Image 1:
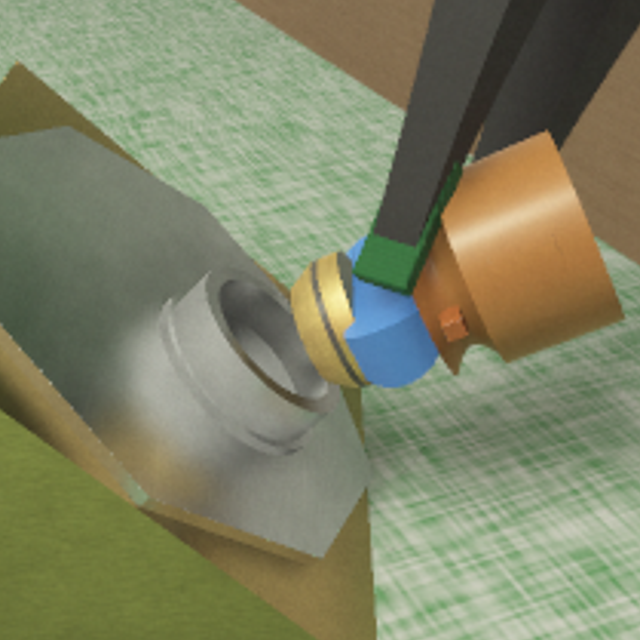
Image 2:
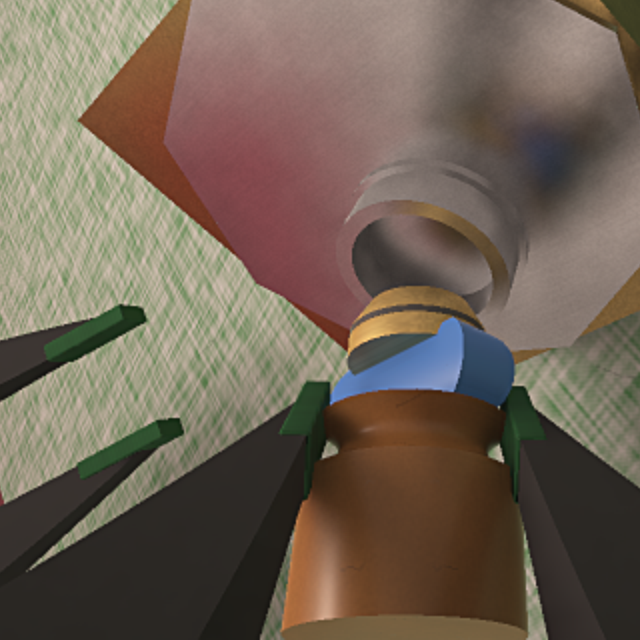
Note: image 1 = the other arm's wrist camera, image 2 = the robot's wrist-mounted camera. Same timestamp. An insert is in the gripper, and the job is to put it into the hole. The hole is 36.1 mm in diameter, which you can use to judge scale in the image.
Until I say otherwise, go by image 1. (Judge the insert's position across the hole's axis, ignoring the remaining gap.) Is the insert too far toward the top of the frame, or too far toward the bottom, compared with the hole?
Too far toward the bottom

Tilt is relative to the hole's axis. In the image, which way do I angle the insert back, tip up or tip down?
Tip down

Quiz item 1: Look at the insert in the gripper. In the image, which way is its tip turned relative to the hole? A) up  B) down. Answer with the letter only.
A

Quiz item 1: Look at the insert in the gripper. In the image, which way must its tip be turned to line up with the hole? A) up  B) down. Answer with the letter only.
B

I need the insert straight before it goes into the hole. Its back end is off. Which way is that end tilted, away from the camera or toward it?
Away from the camera.

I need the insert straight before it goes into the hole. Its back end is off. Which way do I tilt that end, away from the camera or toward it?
Toward the camera.

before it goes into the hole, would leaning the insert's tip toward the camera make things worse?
yes
